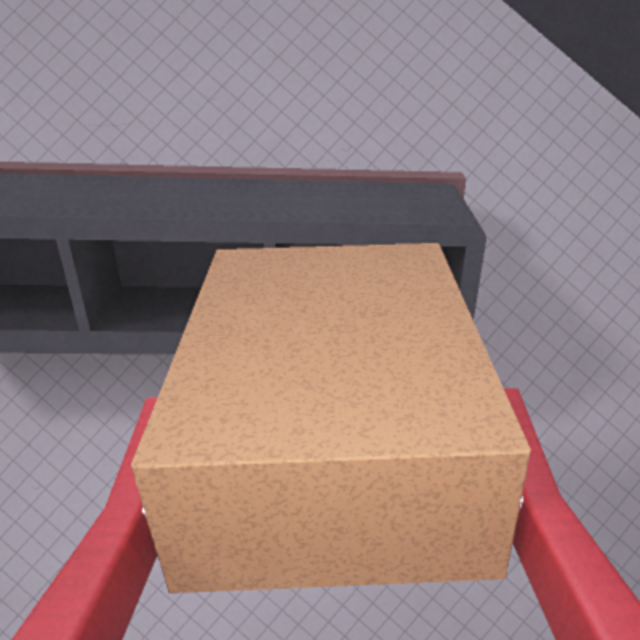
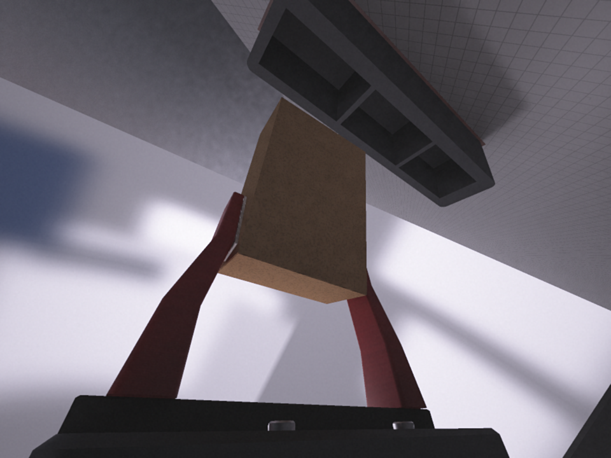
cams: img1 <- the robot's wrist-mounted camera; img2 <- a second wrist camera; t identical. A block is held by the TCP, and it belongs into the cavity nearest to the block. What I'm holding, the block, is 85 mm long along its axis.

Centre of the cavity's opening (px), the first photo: [369, 291]
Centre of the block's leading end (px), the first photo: [330, 296]
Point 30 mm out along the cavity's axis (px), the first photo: [374, 334]
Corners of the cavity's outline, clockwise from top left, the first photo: [275, 243], [466, 246], [453, 335], [279, 333]
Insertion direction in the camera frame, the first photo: [-0.03, -0.58, 0.82]
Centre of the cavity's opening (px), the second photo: [315, 74]
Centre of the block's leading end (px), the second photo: [313, 142]
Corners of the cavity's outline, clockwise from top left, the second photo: [286, 7], [371, 85], [336, 121], [258, 63]
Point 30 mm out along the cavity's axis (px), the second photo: [310, 106]
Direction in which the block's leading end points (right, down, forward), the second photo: [0.12, -0.86, 0.50]
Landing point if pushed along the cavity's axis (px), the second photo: [318, 105]
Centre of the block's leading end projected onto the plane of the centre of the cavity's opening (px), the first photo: [330, 249]
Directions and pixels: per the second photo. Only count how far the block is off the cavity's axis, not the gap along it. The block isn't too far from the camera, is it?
Yes, it is.
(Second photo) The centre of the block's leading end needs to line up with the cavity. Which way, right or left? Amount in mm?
Left, 4.3 mm
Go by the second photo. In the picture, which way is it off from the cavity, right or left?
right
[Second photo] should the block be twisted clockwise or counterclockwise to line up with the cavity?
clockwise
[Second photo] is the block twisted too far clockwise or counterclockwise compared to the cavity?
counterclockwise
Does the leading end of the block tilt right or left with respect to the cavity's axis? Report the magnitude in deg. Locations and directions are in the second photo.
Right, 0.5 degrees
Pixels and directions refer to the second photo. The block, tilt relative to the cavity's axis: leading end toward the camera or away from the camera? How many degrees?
Away, 0.3 degrees
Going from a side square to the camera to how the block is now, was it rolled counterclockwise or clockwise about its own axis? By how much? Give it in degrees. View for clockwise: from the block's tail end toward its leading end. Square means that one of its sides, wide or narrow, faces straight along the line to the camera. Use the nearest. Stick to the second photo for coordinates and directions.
Clockwise, 27.2 degrees
